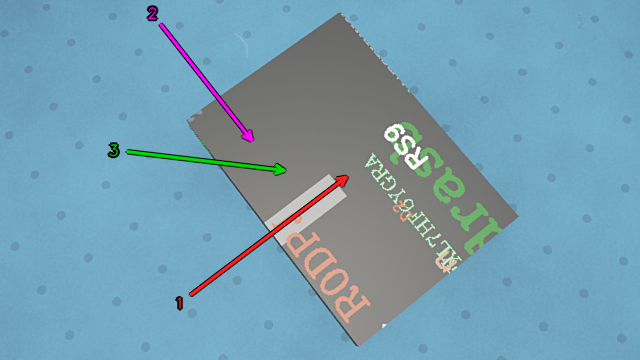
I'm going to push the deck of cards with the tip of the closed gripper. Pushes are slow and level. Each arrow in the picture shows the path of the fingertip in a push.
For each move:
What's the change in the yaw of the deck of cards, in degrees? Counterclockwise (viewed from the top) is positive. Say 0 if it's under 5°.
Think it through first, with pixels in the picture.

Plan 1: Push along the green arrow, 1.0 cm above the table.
Center of mass: (347, 174)
Path: (127, 151) to (283, 170)
Looking along the push, its line passes 0.1 cm right of the center of mass.
The fingertip meets that side 45° from head-on, so it slides along it, and the force ends up left of the center of mass.
That turns it clockwise.
Answer: -22
